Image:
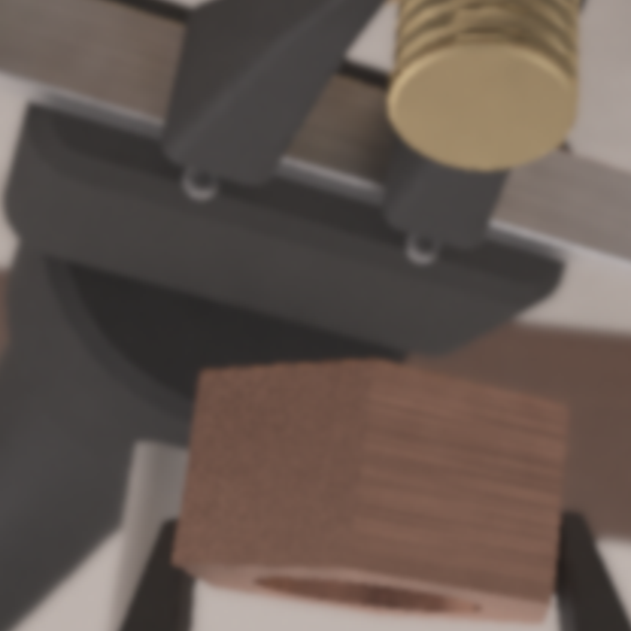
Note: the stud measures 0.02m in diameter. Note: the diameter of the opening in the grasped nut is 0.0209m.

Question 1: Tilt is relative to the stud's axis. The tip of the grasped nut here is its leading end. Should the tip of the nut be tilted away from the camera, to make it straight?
Yes
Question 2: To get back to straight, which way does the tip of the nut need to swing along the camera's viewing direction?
Away from the camera
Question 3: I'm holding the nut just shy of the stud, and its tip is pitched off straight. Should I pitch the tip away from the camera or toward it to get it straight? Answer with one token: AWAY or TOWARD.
AWAY
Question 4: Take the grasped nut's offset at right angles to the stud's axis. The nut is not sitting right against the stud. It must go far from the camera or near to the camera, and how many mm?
Near to the camera, by 3.0 mm.
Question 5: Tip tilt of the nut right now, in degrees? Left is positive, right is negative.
-2.7°
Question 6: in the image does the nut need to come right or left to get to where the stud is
right
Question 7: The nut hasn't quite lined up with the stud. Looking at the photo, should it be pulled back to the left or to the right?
It should be pulled back to the right.
